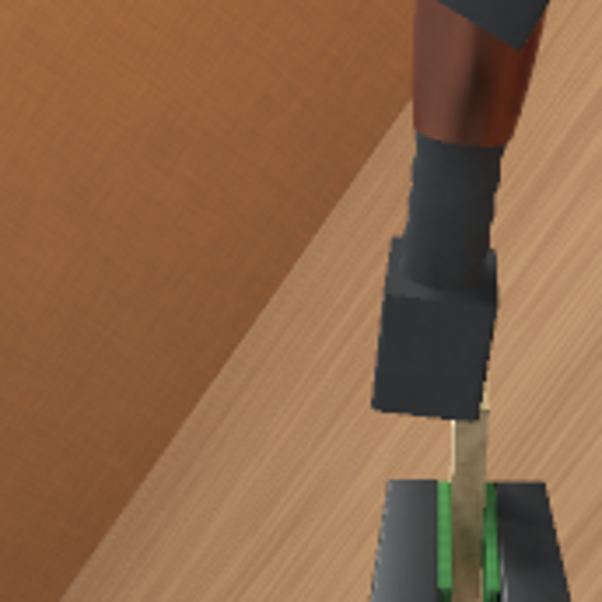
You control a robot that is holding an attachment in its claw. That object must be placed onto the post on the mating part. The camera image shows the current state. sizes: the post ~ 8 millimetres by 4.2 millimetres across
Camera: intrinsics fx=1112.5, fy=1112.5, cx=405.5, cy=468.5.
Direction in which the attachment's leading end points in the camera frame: [-0.11, 0.83, 0.55]
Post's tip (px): (471, 391)
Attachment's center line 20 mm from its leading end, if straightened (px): (429, 212)
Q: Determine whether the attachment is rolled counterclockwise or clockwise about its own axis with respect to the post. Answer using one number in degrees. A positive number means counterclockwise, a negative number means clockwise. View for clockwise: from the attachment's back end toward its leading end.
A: -2
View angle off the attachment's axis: 61°
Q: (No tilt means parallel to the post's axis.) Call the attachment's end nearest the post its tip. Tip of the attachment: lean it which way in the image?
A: Right
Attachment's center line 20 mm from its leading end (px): (450, 211)
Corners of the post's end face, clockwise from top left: (453, 375), (486, 375), (489, 408), (454, 408)
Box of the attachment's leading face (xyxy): [370, 345, 478, 425]
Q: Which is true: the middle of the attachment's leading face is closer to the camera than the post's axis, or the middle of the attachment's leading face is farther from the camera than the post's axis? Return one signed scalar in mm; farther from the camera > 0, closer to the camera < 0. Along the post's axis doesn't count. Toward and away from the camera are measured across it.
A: -12
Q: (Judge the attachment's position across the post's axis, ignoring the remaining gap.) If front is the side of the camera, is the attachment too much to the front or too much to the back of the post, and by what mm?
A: Too much to the front, 12 mm.
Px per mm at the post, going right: 8.0
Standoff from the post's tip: 8 mm
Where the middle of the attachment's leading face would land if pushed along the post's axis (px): (425, 445)
